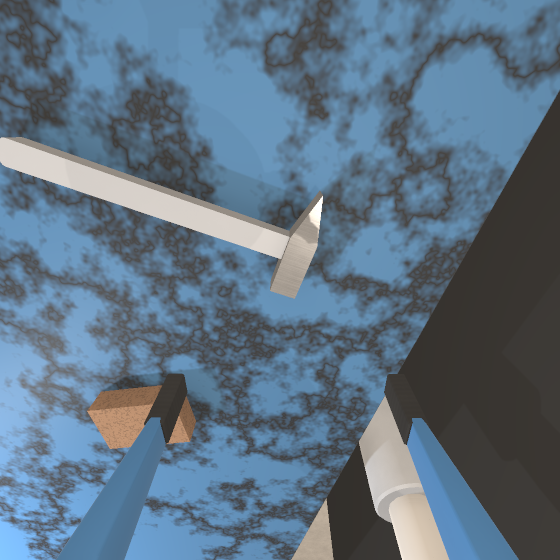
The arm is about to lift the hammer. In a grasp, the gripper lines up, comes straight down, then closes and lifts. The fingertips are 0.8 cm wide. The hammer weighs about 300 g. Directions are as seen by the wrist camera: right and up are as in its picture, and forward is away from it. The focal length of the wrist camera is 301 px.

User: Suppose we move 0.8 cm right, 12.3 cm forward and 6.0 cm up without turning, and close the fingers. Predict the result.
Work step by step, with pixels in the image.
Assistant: Open fingertips: [243, 257] and [342, 257]
Their height above the table: 1.3 cm
Way in: clear.
The fingers overlap it by 0.9 cm from their tips.
Width at the pads: 2.7 cm
Once gripped, the pads press on it about 20° from head-on.
Weight: about 300 g
Center of mass: [277, 246], 1.4 cm horizontally from the middle of where it's gripped
The pads can hold that.
Answer: It's held firmly, and lifts cleanly.

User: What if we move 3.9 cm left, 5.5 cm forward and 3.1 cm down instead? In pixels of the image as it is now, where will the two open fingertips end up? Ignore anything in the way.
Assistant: [148, 404] and [285, 404]

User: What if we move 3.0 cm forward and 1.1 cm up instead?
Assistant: [204, 340] and [364, 340]

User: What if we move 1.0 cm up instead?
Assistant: [186, 359] and [385, 359]

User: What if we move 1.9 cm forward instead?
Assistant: [199, 369] and [370, 369]

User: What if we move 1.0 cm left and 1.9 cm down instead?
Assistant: [162, 429] and [361, 430]

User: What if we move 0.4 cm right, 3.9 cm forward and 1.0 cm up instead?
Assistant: [216, 340] and [368, 340]

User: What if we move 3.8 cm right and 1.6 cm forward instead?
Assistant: [279, 371] and [456, 371]

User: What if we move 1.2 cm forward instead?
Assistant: [194, 373] and [375, 373]
